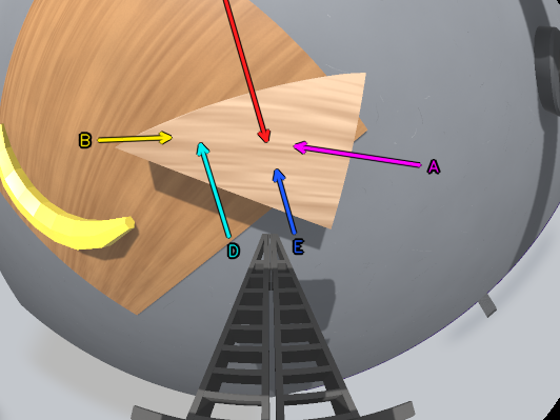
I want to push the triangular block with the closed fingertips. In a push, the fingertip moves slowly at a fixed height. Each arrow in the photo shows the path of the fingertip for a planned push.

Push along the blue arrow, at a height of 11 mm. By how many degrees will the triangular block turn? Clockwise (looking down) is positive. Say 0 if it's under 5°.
-17
